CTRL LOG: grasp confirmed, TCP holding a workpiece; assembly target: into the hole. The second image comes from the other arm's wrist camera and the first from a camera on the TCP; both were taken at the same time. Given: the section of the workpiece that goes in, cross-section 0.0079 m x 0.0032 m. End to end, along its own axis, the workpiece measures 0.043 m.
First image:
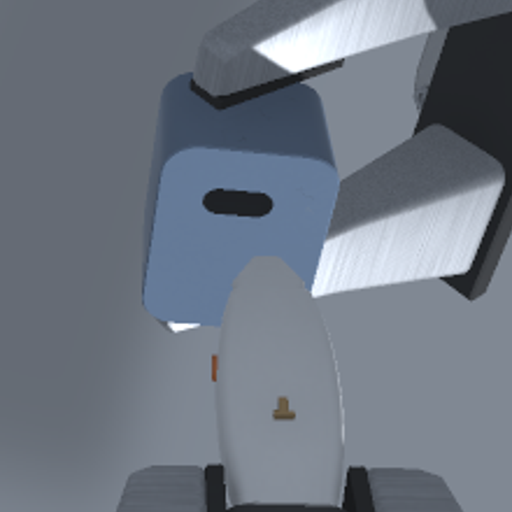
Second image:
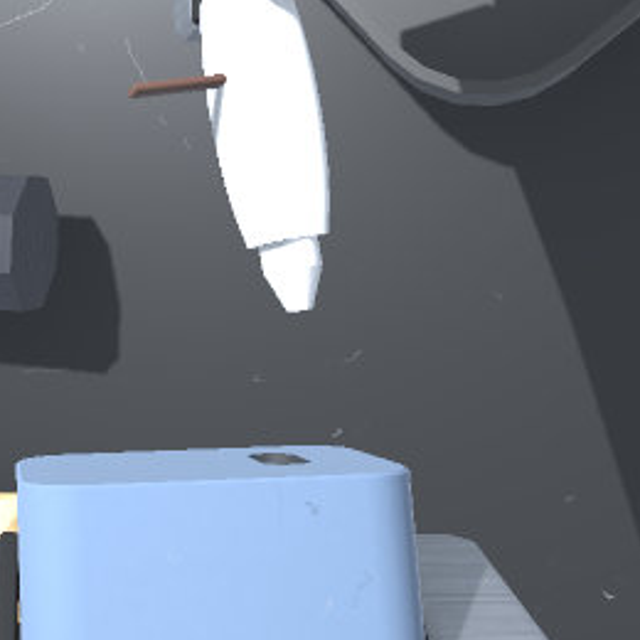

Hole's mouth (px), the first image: (237, 203)
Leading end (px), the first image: (266, 260)
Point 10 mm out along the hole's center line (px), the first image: (242, 260)
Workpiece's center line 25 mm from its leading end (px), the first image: (283, 470)
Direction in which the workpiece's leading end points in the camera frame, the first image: [0.02, -0.63, 0.77]
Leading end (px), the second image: (299, 310)
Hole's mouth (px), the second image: (278, 458)
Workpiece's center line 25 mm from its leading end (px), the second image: (246, 21)
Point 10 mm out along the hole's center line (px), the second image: (269, 335)
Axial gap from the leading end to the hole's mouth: 12 mm
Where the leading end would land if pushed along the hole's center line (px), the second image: (311, 460)
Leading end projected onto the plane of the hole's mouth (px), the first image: (258, 191)

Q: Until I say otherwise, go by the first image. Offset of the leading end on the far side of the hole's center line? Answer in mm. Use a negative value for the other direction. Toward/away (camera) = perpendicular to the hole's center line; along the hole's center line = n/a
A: -2

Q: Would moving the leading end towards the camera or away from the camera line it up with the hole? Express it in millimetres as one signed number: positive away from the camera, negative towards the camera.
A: 2

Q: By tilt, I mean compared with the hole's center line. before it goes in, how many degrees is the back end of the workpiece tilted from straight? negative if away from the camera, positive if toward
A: -6°

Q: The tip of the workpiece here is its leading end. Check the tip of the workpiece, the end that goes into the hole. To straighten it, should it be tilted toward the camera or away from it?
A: Away from it

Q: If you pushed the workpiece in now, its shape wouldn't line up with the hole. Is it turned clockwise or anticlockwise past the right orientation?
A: It's turned anticlockwise past it.

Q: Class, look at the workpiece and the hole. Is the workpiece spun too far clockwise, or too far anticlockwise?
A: anticlockwise

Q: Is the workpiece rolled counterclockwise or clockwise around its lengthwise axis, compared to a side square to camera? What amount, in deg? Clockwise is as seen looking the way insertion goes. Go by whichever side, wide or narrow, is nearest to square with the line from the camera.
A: Clockwise, 8°
